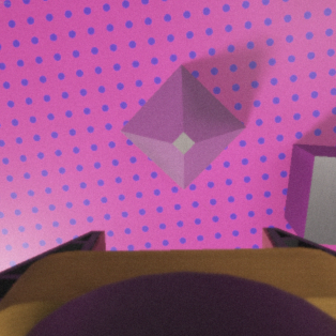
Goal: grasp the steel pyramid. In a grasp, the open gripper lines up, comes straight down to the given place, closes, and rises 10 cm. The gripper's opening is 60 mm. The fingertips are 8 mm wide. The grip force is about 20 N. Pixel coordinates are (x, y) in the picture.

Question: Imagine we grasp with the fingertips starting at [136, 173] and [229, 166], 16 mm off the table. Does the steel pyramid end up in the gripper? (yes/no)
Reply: no
